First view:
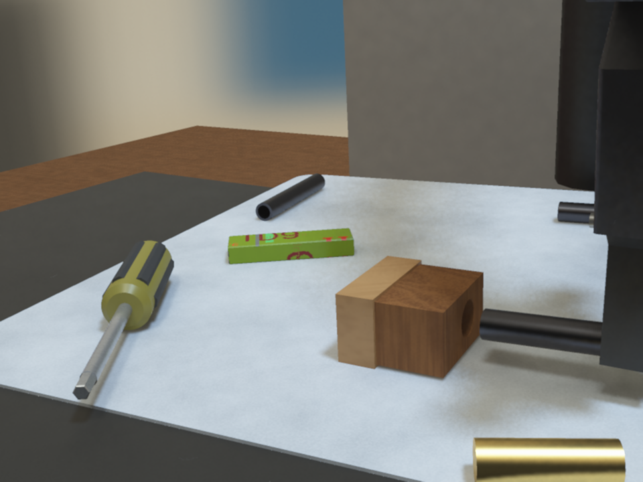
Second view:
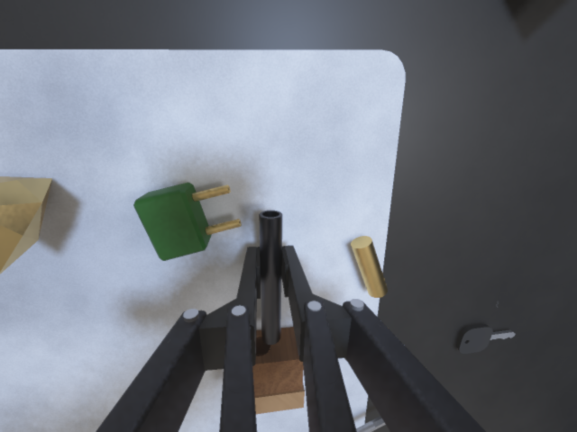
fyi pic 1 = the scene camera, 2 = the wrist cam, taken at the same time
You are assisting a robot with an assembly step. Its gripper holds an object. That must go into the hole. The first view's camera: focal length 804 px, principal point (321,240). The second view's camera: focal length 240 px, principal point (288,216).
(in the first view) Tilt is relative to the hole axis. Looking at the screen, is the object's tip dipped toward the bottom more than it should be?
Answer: Yes

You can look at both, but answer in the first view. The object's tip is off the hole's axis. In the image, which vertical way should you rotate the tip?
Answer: Up

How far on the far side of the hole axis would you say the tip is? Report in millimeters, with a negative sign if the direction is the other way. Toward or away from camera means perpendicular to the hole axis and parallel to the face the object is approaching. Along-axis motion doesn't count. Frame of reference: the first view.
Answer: -8

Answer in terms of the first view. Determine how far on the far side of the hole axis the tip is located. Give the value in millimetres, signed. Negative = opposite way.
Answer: -8
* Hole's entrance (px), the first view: (468,318)
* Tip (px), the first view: (484,324)
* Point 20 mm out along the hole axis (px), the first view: (519,326)
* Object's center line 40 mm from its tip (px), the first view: (596,338)
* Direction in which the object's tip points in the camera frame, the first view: [-0.87, -0.07, 0.48]
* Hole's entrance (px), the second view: (259,345)
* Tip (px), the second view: (271,336)
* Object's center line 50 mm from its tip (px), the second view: (271,268)
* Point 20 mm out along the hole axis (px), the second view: (258,320)
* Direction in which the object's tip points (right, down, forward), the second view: [-0.02, 0.93, 0.37]
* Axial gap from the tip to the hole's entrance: 9 mm
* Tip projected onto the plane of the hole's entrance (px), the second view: (271,347)
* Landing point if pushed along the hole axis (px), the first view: (461,320)
